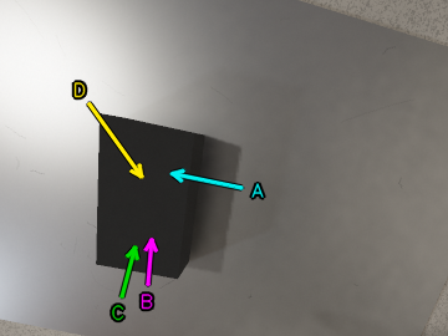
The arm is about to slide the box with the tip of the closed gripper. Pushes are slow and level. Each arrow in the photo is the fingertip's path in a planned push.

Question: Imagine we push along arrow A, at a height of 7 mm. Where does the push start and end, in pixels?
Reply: From (241, 187) to (172, 173)

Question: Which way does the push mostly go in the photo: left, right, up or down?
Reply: left

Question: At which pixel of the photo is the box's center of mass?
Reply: (151, 198)

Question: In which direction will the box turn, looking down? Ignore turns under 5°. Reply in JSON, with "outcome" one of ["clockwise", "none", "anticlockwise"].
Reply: {"outcome": "anticlockwise"}
